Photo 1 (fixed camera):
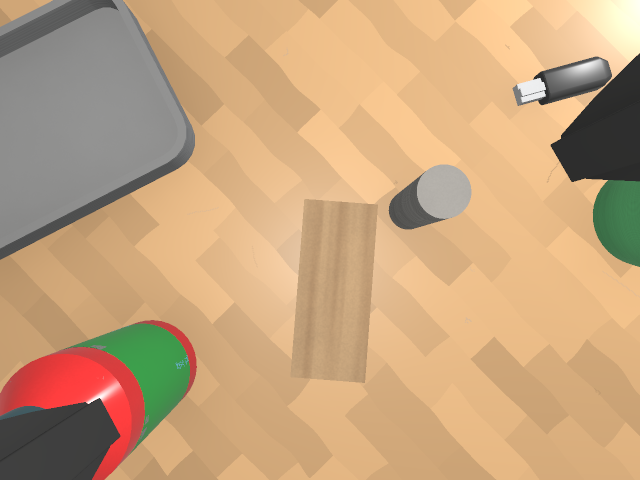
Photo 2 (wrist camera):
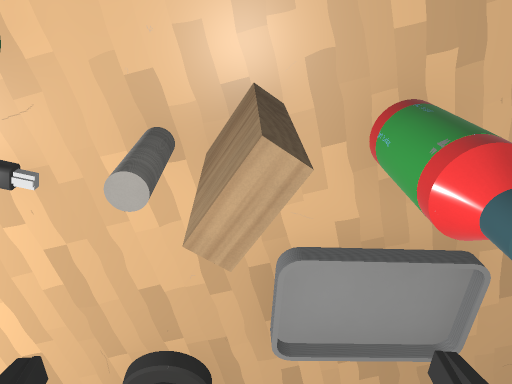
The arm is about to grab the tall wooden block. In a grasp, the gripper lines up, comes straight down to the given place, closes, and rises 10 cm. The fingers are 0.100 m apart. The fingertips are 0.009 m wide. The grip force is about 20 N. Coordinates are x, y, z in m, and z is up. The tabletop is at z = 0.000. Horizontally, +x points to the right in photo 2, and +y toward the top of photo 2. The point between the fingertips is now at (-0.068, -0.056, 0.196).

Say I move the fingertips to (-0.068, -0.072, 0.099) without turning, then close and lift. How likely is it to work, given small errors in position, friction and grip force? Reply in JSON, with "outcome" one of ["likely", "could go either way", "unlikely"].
{"outcome": "could go either way"}
